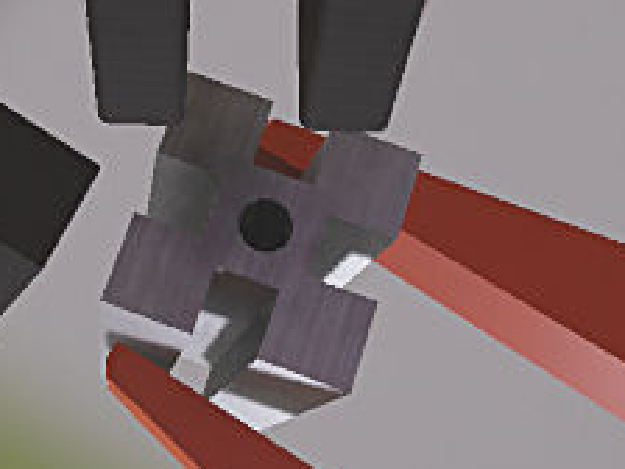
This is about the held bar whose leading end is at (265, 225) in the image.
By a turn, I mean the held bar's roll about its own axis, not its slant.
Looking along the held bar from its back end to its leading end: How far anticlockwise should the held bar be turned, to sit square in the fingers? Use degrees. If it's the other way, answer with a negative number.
+13

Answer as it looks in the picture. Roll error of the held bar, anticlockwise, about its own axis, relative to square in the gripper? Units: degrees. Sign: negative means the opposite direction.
+13

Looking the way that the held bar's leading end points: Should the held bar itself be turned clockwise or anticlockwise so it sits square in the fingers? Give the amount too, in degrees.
13° anticlockwise
